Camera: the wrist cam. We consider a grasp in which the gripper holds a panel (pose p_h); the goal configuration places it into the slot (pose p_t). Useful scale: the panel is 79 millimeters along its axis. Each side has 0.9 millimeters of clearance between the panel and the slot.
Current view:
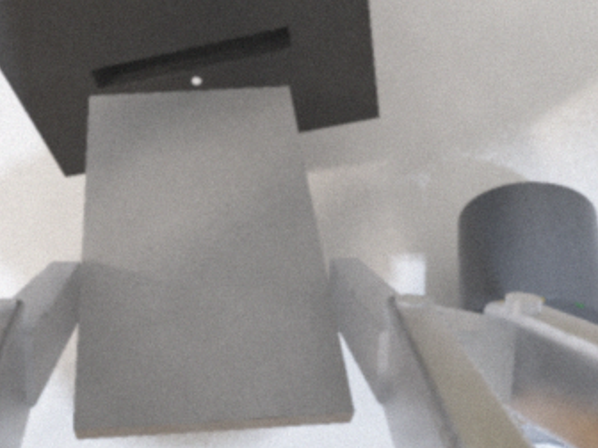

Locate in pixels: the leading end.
x=189, y=97
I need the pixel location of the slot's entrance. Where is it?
x=189, y=60
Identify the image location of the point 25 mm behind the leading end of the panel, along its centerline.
x=195, y=178
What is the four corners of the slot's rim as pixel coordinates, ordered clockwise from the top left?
x=90, y=71, x=287, y=27, x=292, y=48, x=99, y=90
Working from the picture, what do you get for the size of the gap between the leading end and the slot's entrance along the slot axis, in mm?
9
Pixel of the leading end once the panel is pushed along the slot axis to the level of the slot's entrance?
x=189, y=72
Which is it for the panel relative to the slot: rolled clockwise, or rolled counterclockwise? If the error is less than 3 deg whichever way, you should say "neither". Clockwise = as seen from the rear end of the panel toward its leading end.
Clockwise
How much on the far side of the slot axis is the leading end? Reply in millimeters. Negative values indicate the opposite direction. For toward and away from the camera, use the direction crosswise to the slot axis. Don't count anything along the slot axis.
4
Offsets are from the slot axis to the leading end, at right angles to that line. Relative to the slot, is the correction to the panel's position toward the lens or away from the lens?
Toward the lens
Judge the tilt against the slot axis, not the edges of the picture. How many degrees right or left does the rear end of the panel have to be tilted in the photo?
3° left.
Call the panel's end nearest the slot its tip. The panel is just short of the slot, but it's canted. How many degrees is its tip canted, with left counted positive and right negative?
+3°
